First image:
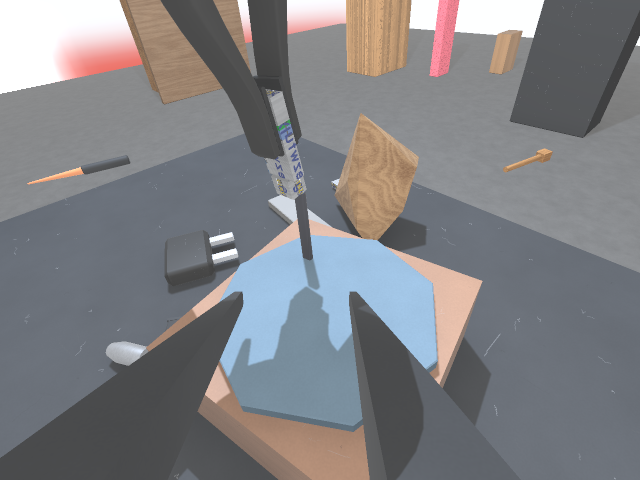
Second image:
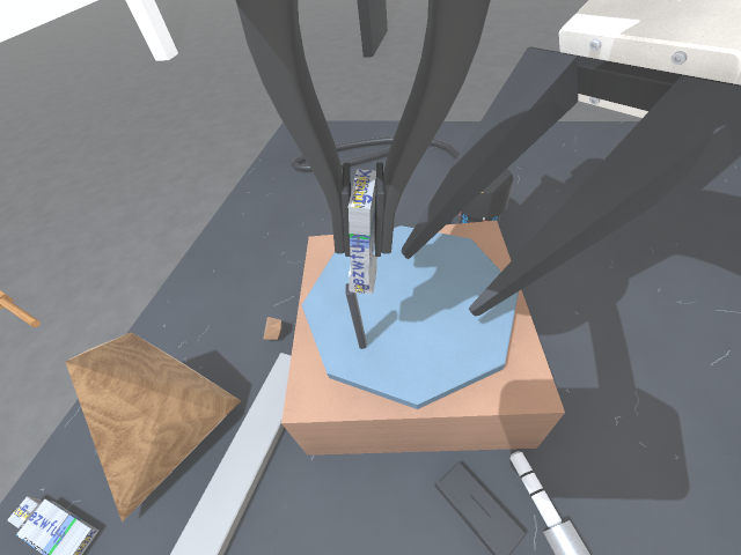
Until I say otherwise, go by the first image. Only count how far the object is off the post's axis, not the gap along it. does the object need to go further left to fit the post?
no
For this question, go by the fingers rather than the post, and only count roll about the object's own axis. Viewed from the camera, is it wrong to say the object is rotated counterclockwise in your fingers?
Yes
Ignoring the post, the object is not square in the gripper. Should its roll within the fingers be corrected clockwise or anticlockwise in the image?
Anticlockwise
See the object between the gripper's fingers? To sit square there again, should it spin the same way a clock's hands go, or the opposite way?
It should spin the opposite way to a clock's hands, by 8°.
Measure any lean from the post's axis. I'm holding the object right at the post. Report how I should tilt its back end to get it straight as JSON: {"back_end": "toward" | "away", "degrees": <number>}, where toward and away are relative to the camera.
{"back_end": "away", "degrees": 3}
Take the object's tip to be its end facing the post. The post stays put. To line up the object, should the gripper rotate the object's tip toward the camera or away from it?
Rotate the tip 3° toward the camera.
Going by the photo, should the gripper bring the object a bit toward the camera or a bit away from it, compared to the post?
A bit away from the camera, 4.2 mm.
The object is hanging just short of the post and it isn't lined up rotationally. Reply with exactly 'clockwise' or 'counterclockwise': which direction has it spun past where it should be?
clockwise
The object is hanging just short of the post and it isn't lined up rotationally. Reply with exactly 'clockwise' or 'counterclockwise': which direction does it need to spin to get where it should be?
counterclockwise
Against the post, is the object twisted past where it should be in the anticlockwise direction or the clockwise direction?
clockwise
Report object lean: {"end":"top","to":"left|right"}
{"end":"top","to":"left"}
